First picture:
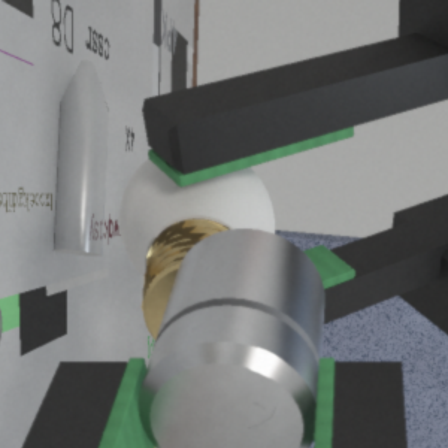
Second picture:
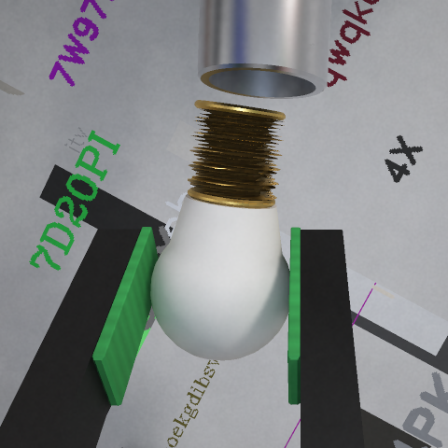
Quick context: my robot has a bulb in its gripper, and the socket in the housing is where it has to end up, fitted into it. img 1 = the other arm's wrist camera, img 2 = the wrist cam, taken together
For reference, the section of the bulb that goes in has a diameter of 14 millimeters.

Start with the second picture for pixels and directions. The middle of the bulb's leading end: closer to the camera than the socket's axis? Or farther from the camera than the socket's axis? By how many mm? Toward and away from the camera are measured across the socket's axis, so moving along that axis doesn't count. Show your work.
The second picture: leading end at (241, 106), socket at (262, 85)
The first picture: leading end at (199, 313), socket at (250, 295)
Let g be the gap along the axis, d the offset away from the second picture's camera, and s the offset to the right in the second picture
s ≈ -2.9 mm
In the second picture it looks 3.3 mm out along the axis: 0.97 g + 0.23 d = 3.3
In the first picture it looks -5.6 mm across the axis (right is positive): -0.94 d - 0.33 s = -5.6
Solving: g = 1.7 mm, d = 7.0 mm
=> 7.0 mm farther
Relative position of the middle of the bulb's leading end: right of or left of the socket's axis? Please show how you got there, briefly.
Leading end at (241, 106), socket at (262, 85)
Gap along the axis ≈ 1.7 mm
Pushed straight in, it lands at (241, 94)
Its miss has a component of 21.0 px left
Scale that way ≈ 7.12 px/mm
Offset = 21.0 / 7.12 = 2.9 mm
=> Left
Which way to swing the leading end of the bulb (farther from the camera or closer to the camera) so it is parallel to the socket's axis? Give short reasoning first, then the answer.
If it were straight, the bulb would be seen about 79° from end-on
It's seen about 89° from end-on
Its back end leans 89 - 79 = 10° farther from the camera, so its leading end points closer to the camera
=> Farther
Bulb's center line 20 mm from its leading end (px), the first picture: (198, 247)
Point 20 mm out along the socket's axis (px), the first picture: (264, 217)
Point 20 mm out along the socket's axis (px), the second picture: (256, 232)
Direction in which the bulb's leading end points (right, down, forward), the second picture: [0.14, -0.96, -0.26]
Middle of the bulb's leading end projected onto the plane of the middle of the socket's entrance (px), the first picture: (197, 321)
